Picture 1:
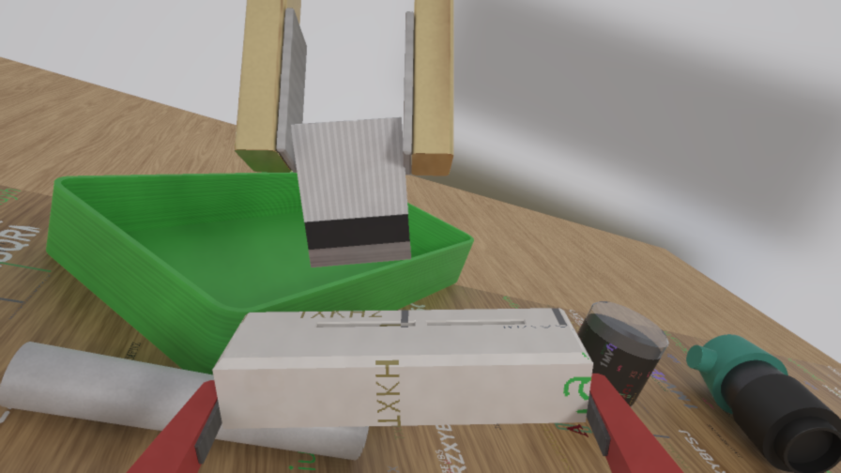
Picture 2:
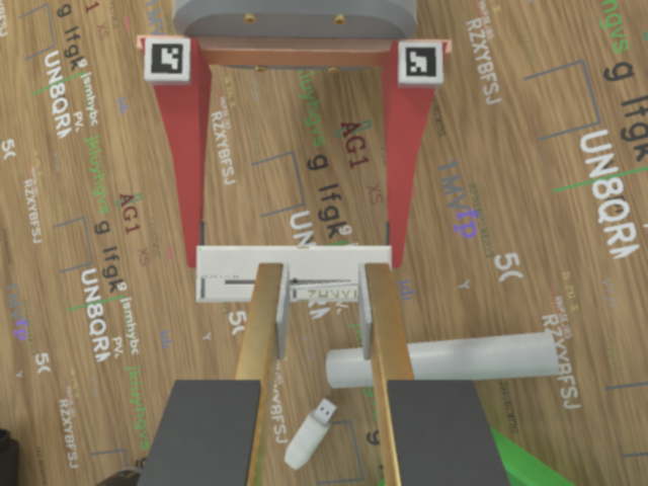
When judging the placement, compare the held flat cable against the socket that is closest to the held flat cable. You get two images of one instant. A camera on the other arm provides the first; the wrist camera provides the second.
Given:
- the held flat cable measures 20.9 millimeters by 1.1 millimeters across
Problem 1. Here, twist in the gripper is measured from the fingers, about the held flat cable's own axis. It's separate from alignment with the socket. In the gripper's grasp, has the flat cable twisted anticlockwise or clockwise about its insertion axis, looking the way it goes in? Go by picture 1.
Anticlockwise
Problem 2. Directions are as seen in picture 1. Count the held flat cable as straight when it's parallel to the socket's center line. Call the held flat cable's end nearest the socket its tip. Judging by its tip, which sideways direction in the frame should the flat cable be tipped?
Left
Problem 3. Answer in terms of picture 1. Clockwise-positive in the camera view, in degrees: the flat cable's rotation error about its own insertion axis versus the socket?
-4°
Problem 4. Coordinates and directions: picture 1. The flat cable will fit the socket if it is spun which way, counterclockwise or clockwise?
clockwise
